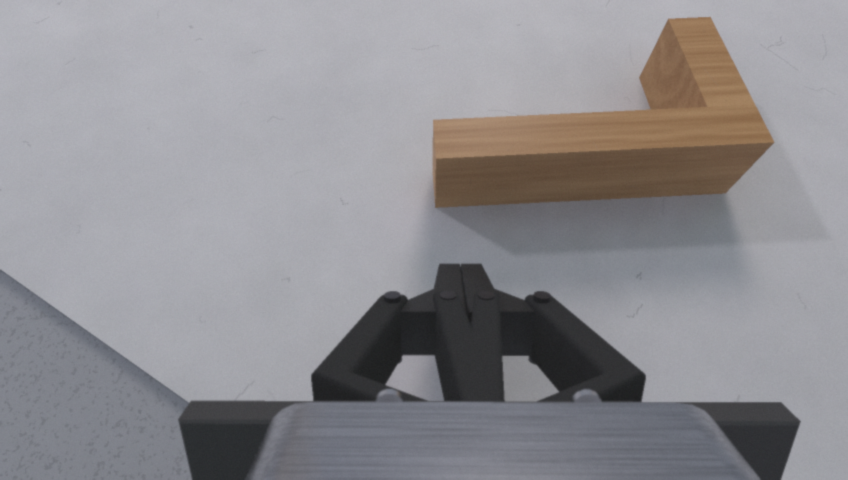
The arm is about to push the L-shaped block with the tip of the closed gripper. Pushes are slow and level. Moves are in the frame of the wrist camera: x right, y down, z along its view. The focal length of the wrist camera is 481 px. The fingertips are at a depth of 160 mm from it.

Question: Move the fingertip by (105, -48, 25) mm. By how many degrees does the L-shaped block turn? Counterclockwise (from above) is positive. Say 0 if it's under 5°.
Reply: 9

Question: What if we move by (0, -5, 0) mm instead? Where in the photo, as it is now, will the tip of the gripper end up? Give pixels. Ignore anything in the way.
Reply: (459, 266)

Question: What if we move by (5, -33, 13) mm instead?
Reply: (472, 186)

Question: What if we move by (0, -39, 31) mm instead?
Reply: (454, 176)

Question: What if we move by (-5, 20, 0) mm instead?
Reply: (446, 341)

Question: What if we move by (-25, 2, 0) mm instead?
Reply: (385, 287)
